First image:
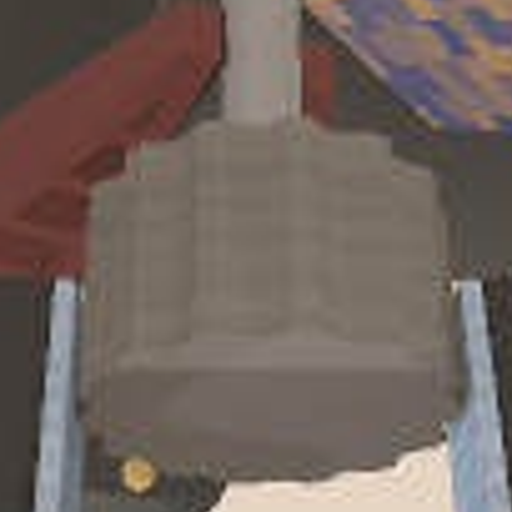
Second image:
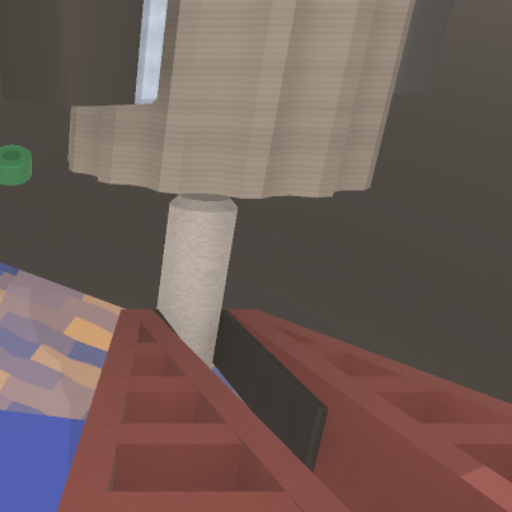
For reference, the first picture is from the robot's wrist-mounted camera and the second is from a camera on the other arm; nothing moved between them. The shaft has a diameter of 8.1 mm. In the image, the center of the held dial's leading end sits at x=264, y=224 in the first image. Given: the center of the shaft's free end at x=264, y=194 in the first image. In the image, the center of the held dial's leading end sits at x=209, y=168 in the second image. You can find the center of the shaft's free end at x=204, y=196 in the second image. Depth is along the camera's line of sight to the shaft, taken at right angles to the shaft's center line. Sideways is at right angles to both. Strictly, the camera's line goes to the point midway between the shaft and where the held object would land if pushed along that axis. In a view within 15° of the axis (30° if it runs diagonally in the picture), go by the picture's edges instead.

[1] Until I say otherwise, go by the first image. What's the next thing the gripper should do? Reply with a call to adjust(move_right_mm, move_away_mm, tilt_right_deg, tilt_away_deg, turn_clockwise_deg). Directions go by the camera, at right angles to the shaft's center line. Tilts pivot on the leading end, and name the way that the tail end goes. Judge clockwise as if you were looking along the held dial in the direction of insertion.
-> adjust(0.1, -0.1, 0, 0, 0)
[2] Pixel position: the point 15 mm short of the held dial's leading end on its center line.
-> x=267, y=362
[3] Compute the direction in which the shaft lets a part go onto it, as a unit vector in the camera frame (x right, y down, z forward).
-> [0.00, -0.85, 0.52]
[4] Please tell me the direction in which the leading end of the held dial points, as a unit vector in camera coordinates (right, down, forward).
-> [0.00, -0.85, 0.52]
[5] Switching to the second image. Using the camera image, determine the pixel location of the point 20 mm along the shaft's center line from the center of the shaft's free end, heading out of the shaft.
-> x=229, y=21
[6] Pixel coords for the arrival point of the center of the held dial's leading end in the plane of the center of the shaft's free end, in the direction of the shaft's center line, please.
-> x=205, y=196
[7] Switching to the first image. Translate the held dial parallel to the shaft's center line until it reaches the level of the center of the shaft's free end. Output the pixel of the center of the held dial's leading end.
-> x=264, y=195
